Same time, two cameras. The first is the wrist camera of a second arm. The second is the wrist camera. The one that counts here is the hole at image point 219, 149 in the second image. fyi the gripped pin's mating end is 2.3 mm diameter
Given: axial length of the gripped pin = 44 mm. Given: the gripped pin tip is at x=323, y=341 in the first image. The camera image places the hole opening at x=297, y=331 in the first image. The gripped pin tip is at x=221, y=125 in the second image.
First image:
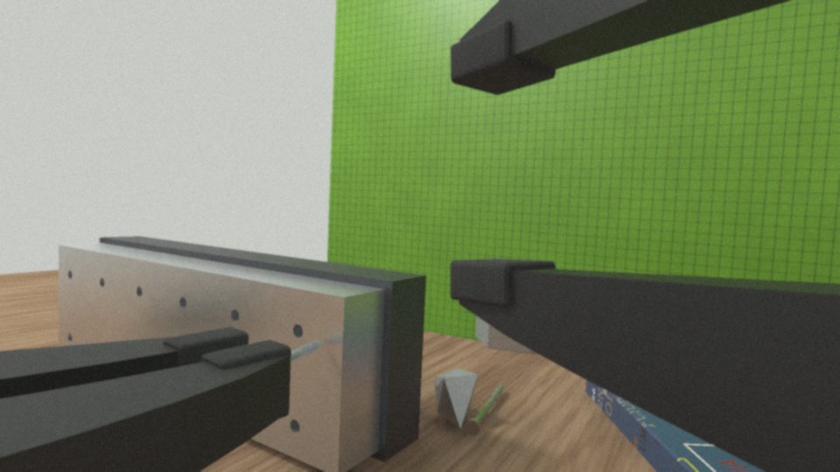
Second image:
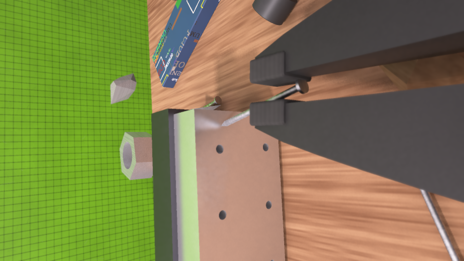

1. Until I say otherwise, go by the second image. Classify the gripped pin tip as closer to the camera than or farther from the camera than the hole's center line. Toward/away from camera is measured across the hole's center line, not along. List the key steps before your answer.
The second image: tip at x=221, y=125, hole at x=219, y=149
The first image: tip at x=323, y=341, hole at x=297, y=331
Let g be the gap along the axis, d the offset away from the second image's camera, and s the offset downward in the second image
s ≈ -9.6 mm
In the second image it looks 1.1 mm out along the axis: 0.59 g + 0.8 d + 0.05 s = 1.1
In the first image it looks 4.4 mm across the axis (down is positive): 0.96 d - 0.27 s = 4.4
Solving: g = 0.1 mm, d = 1.9 mm
Answer: farther

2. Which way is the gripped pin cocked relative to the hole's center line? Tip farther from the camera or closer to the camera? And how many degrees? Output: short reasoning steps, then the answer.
Tip at x=221, y=125
30 mm back along its center line: x=272, y=100
If it were straight, that would be at x=273, y=117
The difference has a component of 1.4 px farther from the camera
At about 2.01 px/mm, that's 1.4 / 2.01 = 0.7 mm
Its back end leans asin(0.7 / 30) = 1° that way, so its tip points closer to the camera
Answer: closer, 1 degree

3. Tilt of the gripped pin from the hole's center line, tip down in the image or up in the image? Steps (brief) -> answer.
Tip at x=221, y=125
30 mm back along its center line: x=272, y=100
If it were straight, that would be at x=273, y=117
The difference has a component of 17.0 px up in the image
At about 2.93 px/mm, that's 17.0 / 2.93 = 5.8 mm
Its back end leans asin(5.8 / 30) = 11° that way, so its tip points down in the image
Answer: down

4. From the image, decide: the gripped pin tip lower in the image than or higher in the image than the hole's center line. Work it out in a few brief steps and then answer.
Tip at x=221, y=125, hole at x=219, y=149
Gap along the axis ≈ 0.2 mm
Pushed straight in, it lands at x=221, y=125
Its miss has a component of 23.0 px up in the image
Scale that way ≈ 2.39 px/mm
Offset = 23.0 / 2.39 = 9.6 mm
Answer: higher
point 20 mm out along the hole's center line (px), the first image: x=236, y=346
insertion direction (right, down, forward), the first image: [0.54, -0.03, 0.84]
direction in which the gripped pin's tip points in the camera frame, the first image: [0.36, -0.05, 0.93]
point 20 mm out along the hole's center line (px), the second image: x=252, y=147
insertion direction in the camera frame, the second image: [-0.62, 0.08, 0.78]
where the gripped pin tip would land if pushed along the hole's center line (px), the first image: x=323, y=341

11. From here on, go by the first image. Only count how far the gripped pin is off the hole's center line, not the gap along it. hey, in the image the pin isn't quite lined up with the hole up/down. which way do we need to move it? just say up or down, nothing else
up

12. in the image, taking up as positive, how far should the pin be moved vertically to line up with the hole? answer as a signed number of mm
+4.6 mm
